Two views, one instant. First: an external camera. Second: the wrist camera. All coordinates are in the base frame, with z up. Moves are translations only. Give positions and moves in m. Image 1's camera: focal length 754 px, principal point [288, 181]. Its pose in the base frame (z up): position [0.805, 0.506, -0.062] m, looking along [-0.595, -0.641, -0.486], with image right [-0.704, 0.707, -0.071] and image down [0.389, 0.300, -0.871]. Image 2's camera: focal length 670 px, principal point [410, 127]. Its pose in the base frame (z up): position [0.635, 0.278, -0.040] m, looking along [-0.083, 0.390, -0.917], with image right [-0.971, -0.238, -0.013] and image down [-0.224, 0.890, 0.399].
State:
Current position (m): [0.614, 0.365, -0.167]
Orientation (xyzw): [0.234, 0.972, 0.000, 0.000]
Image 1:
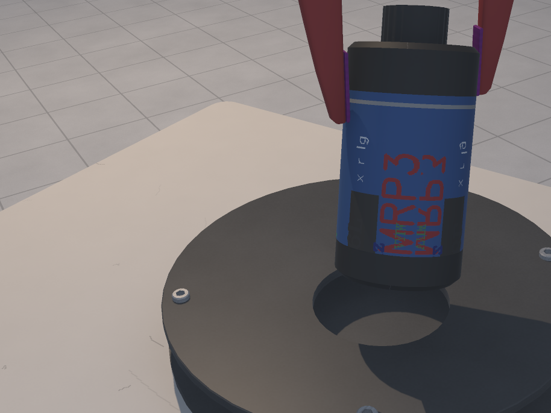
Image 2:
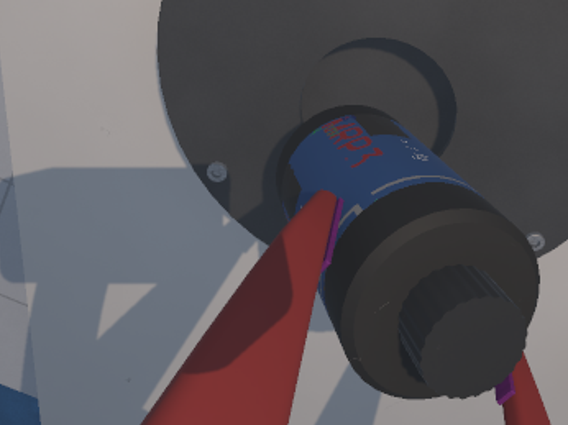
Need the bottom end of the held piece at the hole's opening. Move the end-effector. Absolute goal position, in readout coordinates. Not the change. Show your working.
Now at [0.614, 0.365, -0.167]
Move by [-0.006, -0.012, -0.021]
x: 0.614 - 0.006 = 0.608
y: 0.365 - 0.012 = 0.353
z: -0.167 - 0.021 = -0.188
So: [0.608, 0.353, -0.188]
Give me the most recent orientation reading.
[0.234, 0.972, 0.000, 0.000]
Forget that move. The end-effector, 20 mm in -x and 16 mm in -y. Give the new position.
[0.594, 0.349, -0.167]
